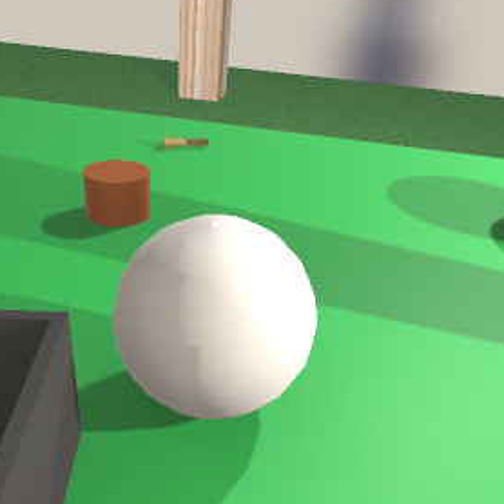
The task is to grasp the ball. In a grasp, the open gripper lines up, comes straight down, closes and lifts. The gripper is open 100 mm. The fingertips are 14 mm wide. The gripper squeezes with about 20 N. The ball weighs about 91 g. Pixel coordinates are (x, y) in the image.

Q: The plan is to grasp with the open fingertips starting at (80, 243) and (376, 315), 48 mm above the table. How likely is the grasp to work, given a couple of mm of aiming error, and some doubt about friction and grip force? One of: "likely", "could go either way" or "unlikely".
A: could go either way
